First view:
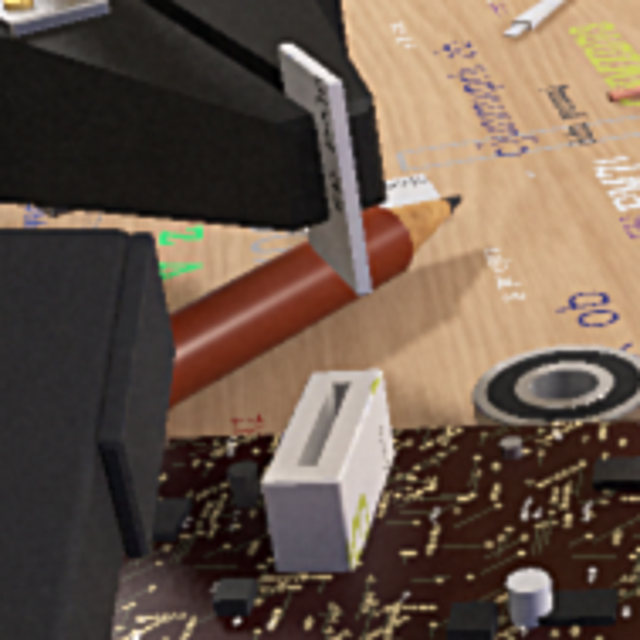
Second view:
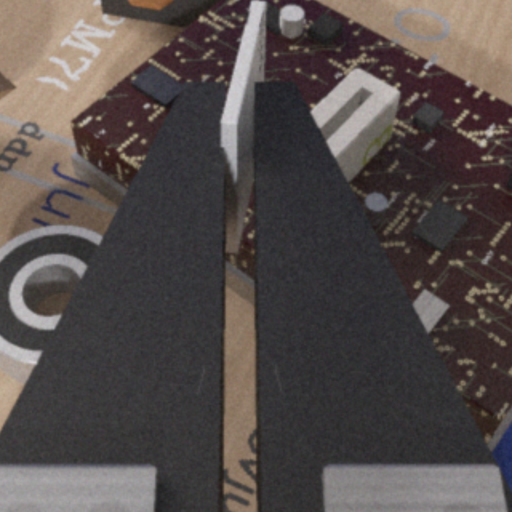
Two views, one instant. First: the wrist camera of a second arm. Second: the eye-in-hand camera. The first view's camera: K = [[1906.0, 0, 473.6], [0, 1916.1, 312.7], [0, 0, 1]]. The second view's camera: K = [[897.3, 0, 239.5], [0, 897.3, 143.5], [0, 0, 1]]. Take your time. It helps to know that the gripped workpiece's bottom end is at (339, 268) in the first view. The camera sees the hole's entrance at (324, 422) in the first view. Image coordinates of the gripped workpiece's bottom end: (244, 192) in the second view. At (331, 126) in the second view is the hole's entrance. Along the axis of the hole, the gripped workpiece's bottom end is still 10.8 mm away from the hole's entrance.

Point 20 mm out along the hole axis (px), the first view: (303, 290)
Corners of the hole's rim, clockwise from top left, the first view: (332, 382), (351, 381), (316, 466), (295, 466)
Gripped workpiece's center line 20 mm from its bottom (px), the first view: (320, 142)
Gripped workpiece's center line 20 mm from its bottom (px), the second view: (244, 114)
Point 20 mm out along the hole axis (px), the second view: (340, 52)
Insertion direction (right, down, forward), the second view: [0.00, 0.63, 0.78]
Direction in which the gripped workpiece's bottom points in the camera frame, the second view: [0.00, 0.63, 0.78]
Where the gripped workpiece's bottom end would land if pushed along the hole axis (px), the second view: (243, 228)
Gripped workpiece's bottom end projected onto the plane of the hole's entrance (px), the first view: (349, 333)
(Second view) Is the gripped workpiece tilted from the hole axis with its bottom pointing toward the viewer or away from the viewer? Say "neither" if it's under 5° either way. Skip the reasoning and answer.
neither
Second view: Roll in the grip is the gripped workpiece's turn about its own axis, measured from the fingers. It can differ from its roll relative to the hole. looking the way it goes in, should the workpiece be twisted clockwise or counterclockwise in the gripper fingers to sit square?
counterclockwise
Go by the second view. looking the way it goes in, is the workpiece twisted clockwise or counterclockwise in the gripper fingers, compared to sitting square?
clockwise
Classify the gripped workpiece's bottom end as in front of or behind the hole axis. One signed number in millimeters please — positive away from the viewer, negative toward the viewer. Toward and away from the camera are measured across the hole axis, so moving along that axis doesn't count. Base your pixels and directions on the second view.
-25
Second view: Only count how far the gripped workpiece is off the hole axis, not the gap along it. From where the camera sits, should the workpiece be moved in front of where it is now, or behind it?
behind
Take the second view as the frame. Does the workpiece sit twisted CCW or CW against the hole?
It sits twisted 29.4° CCW.
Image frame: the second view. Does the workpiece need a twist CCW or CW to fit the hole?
It needs a 29.4° twist CW.
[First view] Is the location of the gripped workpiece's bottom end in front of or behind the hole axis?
Behind
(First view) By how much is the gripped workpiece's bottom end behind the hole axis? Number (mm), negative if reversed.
+28
